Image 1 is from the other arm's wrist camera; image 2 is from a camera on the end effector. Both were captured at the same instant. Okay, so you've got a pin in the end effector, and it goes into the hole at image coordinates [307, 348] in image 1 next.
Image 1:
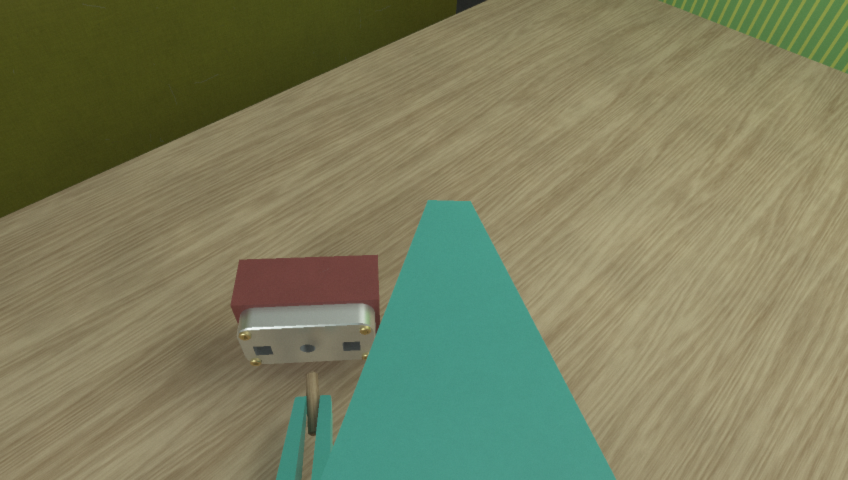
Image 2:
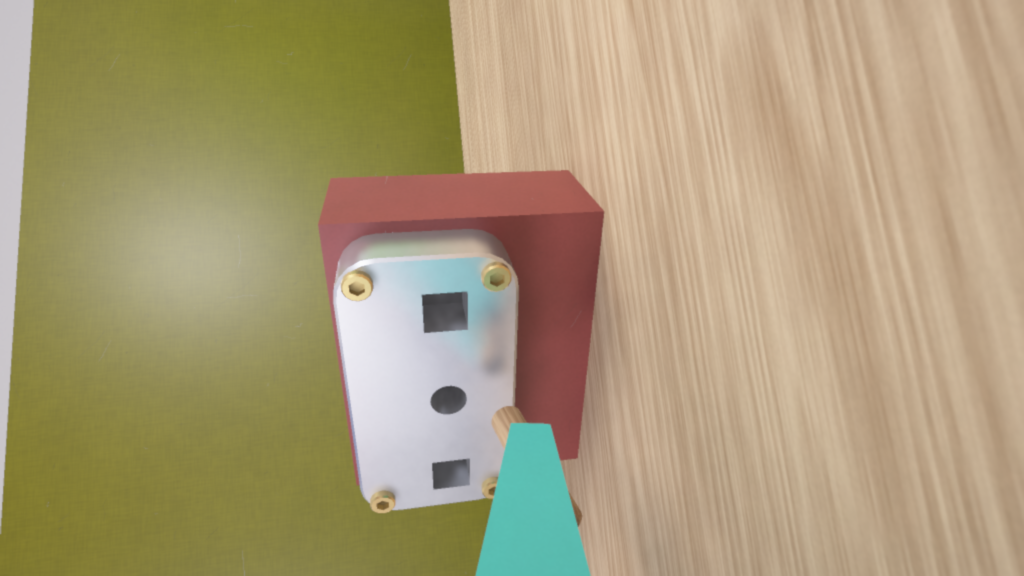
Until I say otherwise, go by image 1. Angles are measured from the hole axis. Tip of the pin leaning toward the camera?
Yes
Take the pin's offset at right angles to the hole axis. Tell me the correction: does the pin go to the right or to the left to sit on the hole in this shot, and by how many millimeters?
To the left, 3.2 millimeters
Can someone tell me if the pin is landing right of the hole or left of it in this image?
It's landing right of it.
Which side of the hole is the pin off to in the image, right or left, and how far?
Right, 3.2 mm
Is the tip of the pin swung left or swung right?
It's swung left.
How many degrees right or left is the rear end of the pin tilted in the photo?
7° right.
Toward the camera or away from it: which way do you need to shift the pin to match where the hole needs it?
Toward
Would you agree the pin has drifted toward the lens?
No
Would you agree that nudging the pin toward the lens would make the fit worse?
No
